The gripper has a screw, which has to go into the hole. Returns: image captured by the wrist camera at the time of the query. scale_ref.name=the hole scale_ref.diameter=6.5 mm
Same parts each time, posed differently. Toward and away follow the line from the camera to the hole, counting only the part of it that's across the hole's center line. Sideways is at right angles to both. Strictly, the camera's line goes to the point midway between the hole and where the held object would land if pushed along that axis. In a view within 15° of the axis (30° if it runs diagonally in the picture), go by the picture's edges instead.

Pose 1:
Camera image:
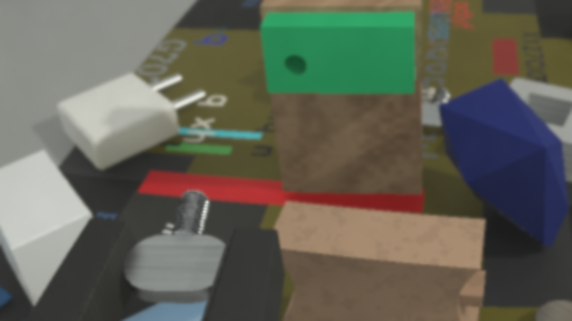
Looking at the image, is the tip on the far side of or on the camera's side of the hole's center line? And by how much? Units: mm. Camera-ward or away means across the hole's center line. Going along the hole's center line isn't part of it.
camera's side, 0.7 mm
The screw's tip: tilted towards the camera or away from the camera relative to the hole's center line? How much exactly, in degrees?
towards, 1 deg
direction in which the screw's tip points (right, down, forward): [-0.08, -0.49, 0.87]
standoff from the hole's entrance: 67.1 mm

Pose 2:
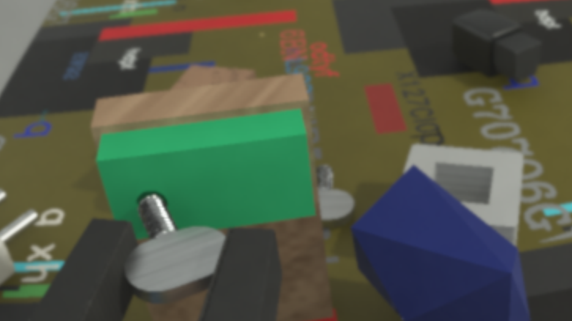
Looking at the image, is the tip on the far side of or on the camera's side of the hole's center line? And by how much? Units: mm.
far side, 0.2 mm
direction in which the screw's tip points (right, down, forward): [-0.56, -0.38, 0.73]
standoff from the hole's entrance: 1.0 mm

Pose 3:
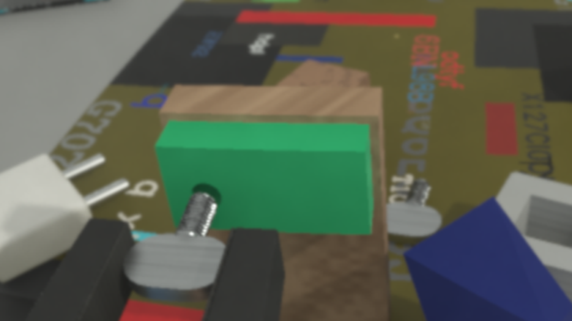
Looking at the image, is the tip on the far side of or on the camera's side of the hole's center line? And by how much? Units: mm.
0.0 mm
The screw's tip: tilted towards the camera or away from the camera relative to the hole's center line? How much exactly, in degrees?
0 deg
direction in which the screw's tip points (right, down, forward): [0.00, -0.44, 0.90]
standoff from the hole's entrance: 2.5 mm
